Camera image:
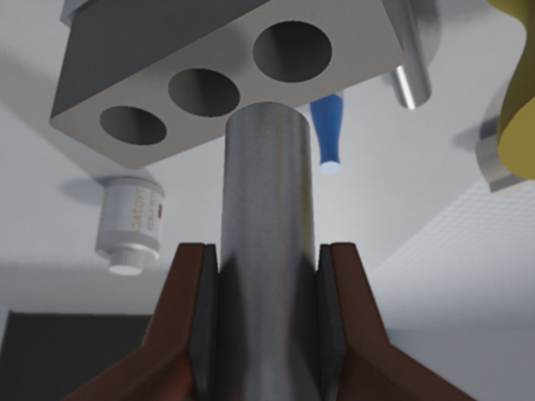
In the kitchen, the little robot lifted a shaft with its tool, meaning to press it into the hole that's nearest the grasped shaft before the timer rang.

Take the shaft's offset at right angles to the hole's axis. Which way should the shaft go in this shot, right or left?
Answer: It should go right.
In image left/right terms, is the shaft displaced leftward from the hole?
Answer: Yes
